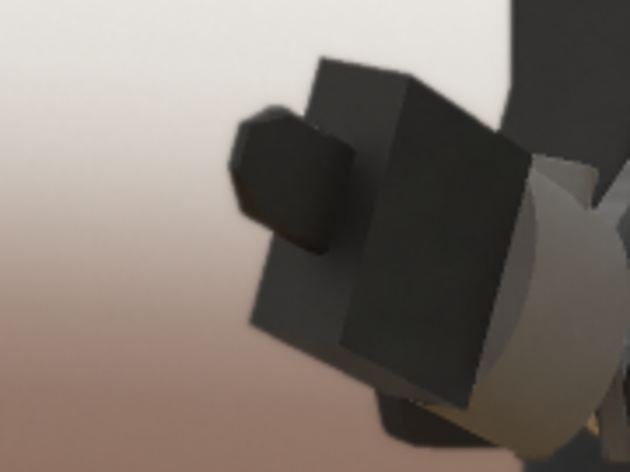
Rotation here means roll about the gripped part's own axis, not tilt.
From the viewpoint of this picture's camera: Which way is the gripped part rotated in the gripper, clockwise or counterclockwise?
Clockwise
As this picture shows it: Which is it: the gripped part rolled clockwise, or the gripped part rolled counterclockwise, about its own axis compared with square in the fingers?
Clockwise
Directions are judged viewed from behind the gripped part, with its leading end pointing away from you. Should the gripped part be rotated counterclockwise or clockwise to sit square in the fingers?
Clockwise
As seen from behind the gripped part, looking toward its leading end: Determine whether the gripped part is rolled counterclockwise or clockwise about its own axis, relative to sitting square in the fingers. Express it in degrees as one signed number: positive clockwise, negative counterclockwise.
-11
